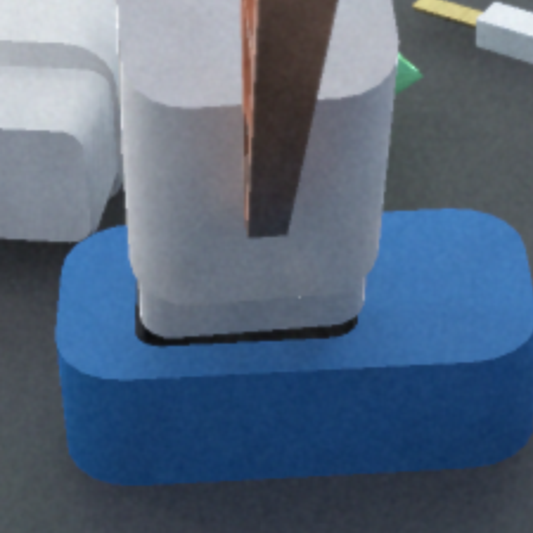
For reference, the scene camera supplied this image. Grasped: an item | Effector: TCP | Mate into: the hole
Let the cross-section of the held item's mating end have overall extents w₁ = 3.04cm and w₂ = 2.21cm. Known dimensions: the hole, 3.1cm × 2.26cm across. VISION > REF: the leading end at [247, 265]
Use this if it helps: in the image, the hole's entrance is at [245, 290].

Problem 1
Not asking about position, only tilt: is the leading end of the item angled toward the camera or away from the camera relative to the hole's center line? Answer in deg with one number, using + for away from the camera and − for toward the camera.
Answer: 19.0
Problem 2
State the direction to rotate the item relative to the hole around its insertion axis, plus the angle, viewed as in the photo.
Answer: clockwise, 4.2°
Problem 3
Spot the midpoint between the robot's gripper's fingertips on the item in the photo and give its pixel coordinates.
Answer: [252, 104]
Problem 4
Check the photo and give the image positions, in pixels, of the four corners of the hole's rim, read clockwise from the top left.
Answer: [138, 246], [350, 235], [359, 336], [133, 348]
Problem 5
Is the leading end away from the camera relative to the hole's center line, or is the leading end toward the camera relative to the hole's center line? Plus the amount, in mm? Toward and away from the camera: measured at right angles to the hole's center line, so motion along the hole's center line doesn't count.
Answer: 4.5 mm toward
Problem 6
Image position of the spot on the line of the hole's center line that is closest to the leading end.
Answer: [243, 245]
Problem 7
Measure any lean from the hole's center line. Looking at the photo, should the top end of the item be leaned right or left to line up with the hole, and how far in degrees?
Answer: Left, 2.5°
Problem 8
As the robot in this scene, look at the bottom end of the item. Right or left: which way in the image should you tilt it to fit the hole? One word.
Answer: right
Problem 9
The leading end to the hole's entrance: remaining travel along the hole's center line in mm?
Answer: 7.9 mm
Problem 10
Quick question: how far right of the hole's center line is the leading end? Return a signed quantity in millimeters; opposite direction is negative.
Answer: 0.4
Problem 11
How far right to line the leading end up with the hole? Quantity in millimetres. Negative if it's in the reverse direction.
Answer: -0.4
